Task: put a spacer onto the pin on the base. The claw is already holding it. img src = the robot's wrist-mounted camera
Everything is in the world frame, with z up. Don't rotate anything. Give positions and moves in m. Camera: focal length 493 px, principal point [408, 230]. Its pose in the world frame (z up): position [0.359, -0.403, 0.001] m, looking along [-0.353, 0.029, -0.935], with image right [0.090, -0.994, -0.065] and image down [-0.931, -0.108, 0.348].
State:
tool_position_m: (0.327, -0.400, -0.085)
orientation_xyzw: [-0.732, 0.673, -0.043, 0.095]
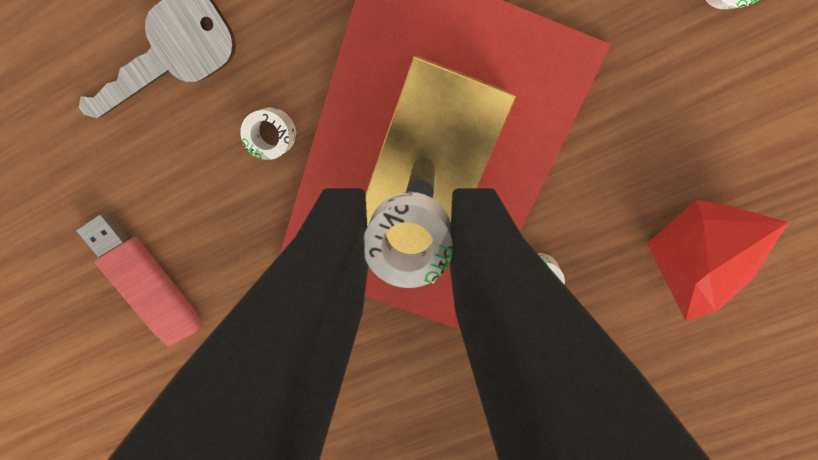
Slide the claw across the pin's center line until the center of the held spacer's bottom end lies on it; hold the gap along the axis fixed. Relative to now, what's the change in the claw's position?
(0.000, -0.001, 0.000)

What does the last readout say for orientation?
[-0.732, 0.673, -0.043, 0.095]
